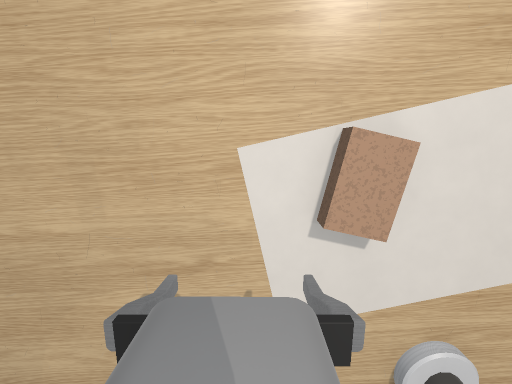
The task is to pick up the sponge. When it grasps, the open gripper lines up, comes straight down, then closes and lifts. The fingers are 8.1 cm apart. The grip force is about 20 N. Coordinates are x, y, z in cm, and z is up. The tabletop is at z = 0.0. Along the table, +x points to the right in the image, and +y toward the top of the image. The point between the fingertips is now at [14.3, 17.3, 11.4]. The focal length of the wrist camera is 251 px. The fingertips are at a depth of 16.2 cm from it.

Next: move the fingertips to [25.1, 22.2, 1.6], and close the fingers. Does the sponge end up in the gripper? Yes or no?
No

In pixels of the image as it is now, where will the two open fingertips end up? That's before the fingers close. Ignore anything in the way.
[314, 183] and [395, 183]
